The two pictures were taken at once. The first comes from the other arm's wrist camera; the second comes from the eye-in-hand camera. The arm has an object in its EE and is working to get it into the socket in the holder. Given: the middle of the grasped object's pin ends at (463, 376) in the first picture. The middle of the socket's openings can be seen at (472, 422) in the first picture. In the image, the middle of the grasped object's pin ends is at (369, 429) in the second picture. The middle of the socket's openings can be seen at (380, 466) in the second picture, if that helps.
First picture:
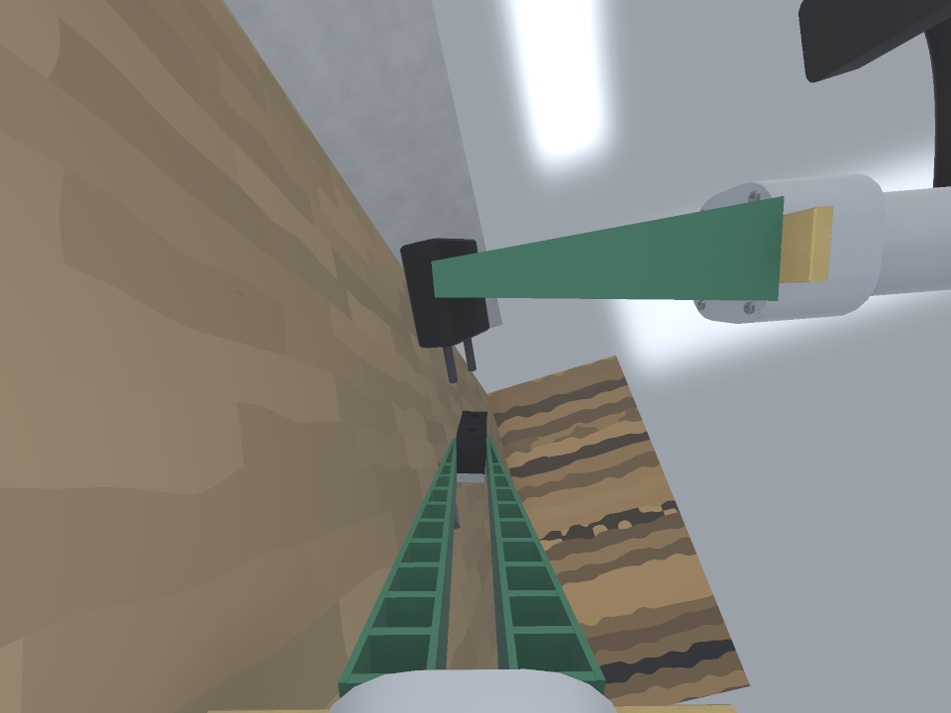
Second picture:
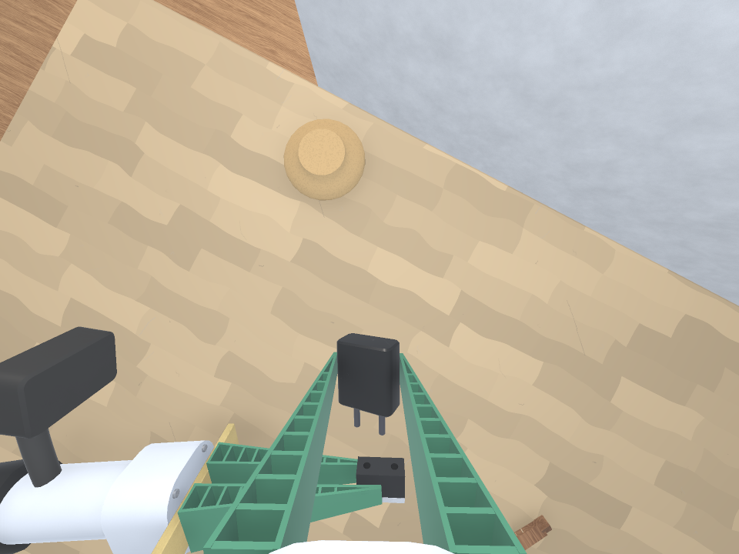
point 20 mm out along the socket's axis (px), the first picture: (472, 385)
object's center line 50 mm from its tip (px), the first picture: (445, 271)
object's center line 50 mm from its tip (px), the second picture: (368, 359)
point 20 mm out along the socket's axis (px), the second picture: (380, 443)
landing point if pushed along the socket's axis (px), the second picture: (370, 460)
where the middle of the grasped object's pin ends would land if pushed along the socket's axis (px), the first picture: (463, 427)
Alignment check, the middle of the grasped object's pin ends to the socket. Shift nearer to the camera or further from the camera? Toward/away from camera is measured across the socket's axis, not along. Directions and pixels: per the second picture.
nearer
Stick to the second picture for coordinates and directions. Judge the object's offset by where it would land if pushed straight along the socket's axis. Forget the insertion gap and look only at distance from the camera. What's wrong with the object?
Too far from the camera.
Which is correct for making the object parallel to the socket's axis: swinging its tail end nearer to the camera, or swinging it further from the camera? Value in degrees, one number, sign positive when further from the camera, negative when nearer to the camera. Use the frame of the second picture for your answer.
-9.5
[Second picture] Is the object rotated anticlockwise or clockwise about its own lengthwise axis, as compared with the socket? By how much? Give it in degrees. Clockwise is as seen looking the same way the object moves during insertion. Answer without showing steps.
clockwise, 23.6 deg
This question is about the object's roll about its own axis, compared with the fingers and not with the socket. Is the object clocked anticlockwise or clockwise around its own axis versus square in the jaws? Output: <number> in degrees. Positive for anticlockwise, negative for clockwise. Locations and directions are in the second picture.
-27.1
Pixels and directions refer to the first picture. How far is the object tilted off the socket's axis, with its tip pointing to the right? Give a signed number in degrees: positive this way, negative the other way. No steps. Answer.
9.5
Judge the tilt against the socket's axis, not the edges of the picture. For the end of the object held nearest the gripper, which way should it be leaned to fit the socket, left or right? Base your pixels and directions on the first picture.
right
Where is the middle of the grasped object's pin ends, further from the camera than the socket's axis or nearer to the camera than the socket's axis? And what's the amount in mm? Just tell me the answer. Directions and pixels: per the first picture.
nearer, 7 mm
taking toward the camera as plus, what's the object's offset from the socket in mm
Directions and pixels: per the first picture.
+7 mm
